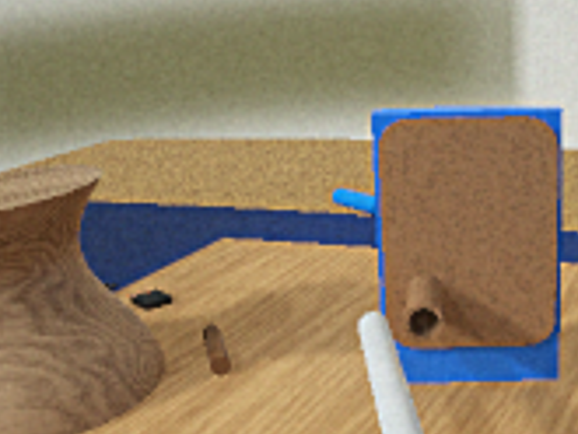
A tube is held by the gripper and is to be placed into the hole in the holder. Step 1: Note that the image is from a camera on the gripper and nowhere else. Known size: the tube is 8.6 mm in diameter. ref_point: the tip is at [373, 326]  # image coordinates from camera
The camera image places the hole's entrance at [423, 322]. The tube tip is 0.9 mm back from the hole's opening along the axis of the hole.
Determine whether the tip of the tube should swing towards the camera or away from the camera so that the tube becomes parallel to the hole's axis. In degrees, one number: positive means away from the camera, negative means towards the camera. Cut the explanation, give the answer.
-2
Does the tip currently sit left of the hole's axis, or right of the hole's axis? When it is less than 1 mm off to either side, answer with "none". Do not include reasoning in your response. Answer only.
left
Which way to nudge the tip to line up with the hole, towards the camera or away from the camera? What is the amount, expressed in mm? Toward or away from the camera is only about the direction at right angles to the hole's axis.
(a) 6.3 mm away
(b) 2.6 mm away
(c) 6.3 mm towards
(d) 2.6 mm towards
d
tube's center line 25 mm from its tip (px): [382, 358]
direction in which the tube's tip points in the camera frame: [-0.16, -0.38, 0.91]
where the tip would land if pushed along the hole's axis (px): [373, 325]
